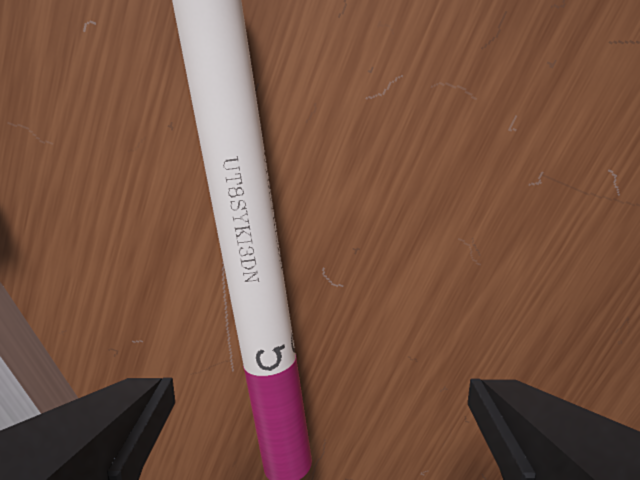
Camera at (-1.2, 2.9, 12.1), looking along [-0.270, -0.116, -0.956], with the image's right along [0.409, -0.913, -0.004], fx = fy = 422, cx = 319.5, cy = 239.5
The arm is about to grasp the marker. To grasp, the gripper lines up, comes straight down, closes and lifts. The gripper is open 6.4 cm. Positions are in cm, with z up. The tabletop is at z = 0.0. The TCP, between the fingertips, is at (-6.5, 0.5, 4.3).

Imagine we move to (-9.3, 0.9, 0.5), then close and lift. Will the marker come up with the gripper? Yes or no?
Yes

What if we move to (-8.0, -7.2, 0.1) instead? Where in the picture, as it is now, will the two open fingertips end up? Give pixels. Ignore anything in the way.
(413, 425) and (601, 426)

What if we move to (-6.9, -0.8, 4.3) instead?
(221, 423) and (506, 424)
